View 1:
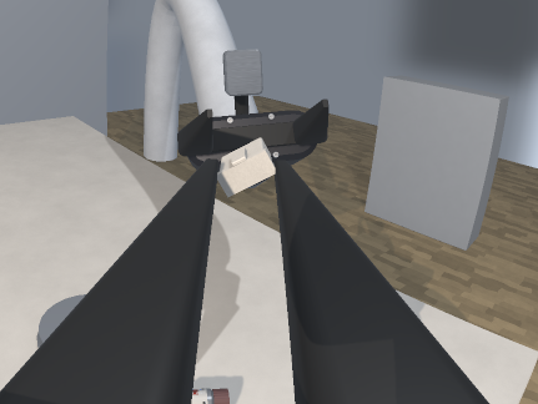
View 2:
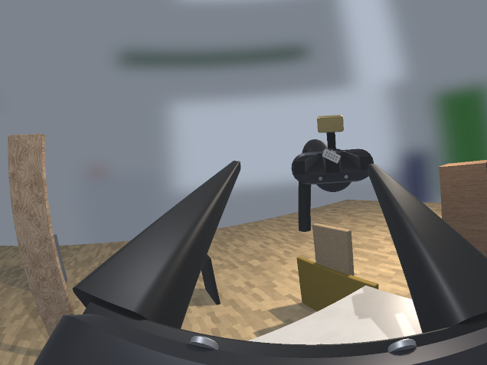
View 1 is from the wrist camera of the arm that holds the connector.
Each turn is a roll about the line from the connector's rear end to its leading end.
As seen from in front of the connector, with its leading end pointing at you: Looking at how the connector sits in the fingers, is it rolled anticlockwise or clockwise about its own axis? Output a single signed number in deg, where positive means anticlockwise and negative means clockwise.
-29

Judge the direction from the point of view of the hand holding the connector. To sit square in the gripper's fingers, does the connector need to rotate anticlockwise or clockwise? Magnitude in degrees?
clockwise, 29 deg

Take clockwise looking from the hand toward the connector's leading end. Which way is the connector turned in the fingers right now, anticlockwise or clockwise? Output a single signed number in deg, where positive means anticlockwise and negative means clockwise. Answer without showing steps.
+29

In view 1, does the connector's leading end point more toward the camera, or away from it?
away

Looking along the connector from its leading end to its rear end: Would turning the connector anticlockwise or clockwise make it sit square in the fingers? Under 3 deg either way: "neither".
anticlockwise
